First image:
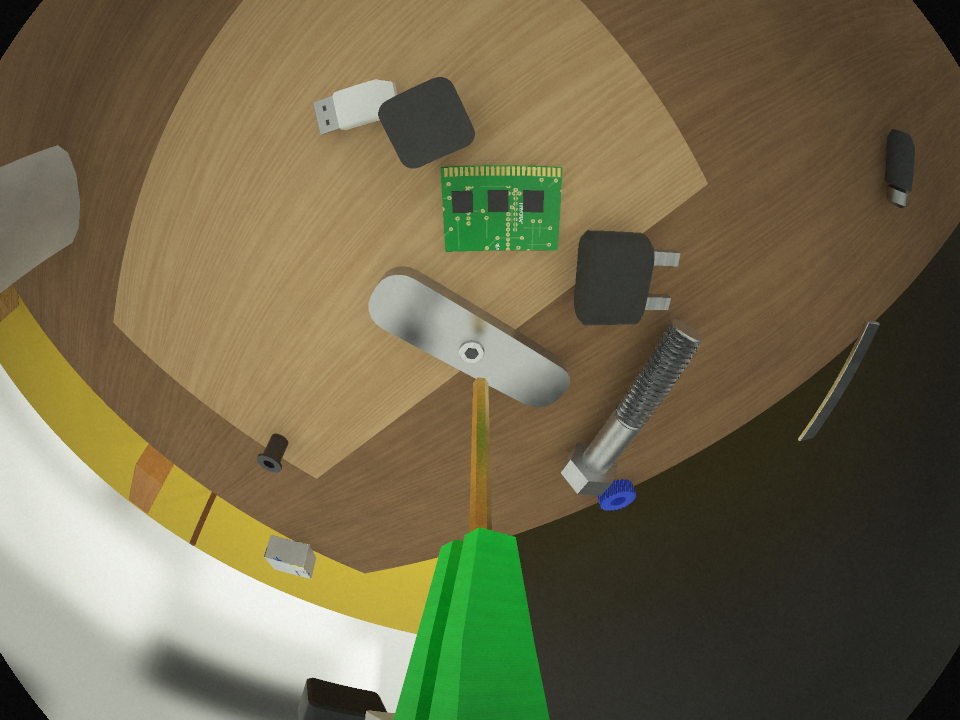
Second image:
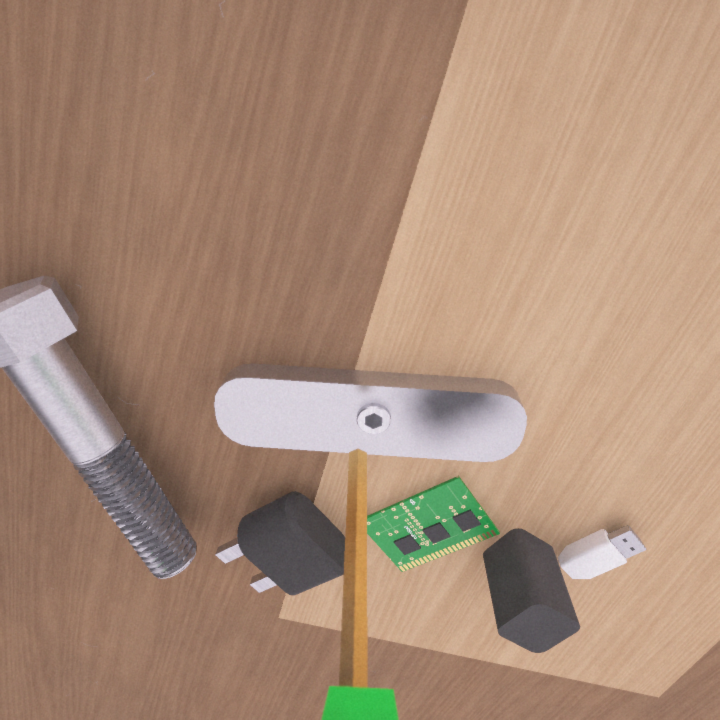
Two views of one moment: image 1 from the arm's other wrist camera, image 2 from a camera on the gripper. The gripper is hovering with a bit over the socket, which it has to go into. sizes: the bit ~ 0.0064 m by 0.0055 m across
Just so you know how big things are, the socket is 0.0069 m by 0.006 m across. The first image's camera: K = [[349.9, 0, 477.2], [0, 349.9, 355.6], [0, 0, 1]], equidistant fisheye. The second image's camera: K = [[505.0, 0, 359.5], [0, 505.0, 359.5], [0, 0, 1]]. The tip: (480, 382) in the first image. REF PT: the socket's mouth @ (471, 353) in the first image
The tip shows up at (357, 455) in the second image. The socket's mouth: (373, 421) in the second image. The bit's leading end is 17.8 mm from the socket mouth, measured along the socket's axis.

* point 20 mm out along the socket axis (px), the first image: (471, 381)
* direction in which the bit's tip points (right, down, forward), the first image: [0.01, -0.55, 0.83]
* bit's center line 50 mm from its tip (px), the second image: (354, 604)
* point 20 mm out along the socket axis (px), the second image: (372, 460)
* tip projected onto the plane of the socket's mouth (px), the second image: (360, 421)
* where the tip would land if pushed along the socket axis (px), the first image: (479, 357)
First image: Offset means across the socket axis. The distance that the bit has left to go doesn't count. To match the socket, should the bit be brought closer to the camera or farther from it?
Closer
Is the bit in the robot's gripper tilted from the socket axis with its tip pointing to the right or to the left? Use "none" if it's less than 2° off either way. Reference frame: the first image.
none
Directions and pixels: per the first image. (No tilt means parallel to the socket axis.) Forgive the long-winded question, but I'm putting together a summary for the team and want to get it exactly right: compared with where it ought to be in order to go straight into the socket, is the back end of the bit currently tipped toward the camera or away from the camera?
Toward
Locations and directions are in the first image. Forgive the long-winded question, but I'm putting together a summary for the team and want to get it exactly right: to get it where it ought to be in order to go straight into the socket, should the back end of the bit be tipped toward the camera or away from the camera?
Away
